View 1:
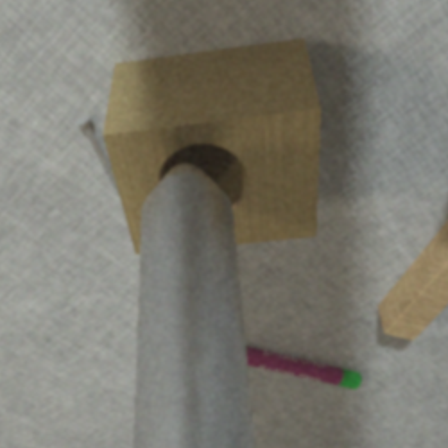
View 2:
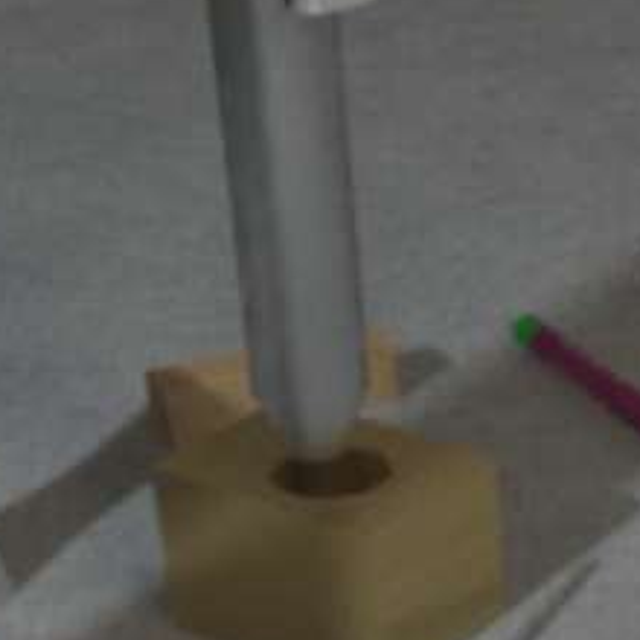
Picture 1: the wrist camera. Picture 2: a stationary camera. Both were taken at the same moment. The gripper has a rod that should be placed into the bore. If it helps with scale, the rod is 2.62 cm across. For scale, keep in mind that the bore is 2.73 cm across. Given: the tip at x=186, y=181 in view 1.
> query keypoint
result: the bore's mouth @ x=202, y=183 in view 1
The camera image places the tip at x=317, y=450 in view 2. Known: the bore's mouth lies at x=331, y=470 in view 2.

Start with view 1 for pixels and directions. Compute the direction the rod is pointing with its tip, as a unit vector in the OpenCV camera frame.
[-0.03, -0.82, 0.57]
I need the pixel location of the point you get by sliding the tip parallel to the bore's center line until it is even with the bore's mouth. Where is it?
x=186, y=162
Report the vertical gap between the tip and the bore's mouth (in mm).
9.8
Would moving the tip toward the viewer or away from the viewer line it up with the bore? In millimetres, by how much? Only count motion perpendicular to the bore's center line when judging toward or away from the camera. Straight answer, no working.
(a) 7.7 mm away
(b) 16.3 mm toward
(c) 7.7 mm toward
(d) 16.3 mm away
a
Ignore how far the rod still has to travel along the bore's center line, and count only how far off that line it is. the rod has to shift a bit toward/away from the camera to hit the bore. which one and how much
away, 7.7 mm
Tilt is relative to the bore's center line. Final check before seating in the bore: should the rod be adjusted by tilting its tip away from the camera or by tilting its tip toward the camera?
It should be adjusted by tilting its tip 2° away from the camera.
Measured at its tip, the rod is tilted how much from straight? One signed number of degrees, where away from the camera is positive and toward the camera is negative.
-2°
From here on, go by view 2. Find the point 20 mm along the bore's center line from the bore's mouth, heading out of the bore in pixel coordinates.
x=323, y=393
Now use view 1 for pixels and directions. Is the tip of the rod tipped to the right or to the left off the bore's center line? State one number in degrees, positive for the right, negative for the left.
-2
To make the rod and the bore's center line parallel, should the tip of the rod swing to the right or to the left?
Right
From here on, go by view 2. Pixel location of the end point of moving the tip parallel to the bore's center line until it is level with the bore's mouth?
x=321, y=488
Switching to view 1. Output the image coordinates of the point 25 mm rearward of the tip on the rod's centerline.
x=187, y=238
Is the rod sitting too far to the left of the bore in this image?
Yes
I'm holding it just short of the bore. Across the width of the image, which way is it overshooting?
To the left.
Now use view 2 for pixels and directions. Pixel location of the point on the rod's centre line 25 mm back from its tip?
x=306, y=347
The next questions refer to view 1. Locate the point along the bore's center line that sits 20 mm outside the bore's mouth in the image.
x=202, y=223
